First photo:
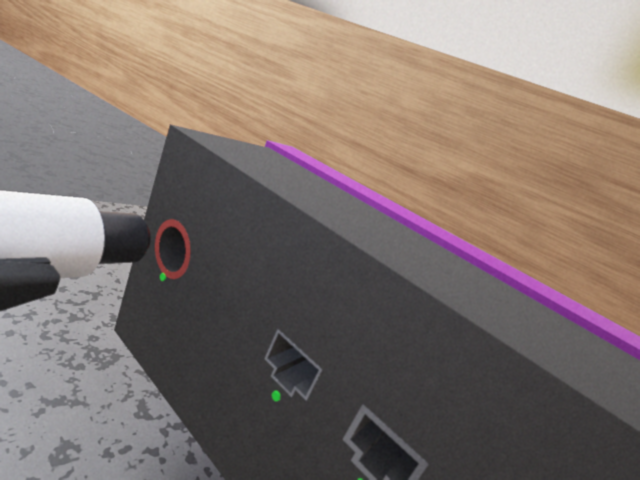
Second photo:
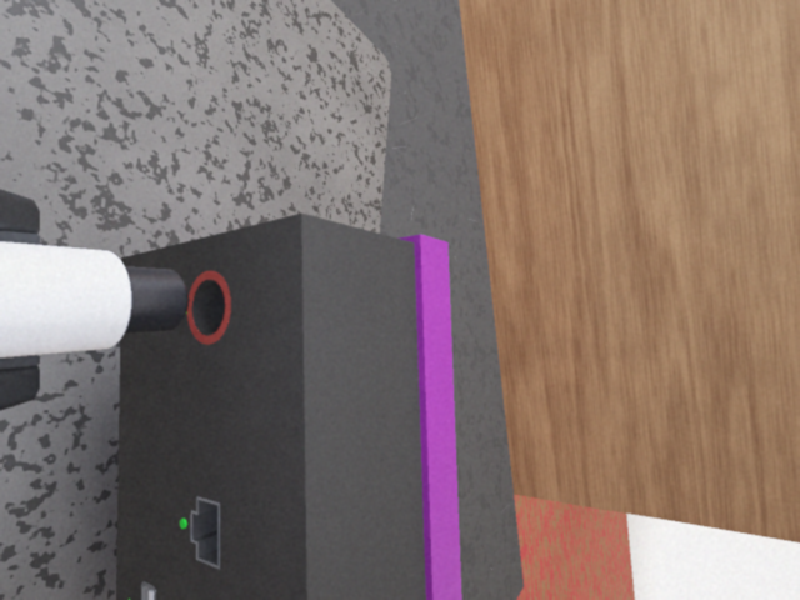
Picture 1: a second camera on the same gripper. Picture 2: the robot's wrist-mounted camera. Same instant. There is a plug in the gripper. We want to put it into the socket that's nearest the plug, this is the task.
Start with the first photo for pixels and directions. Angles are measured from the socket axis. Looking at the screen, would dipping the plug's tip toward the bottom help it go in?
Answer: No
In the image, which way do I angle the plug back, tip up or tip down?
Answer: Tip up
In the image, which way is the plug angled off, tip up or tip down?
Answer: Tip down
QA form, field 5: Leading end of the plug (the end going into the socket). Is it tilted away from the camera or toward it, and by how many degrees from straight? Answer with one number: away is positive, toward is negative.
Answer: 5°
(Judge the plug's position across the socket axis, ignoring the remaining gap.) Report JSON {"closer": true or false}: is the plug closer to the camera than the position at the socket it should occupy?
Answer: {"closer": true}
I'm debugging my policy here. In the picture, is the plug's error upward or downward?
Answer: Upward
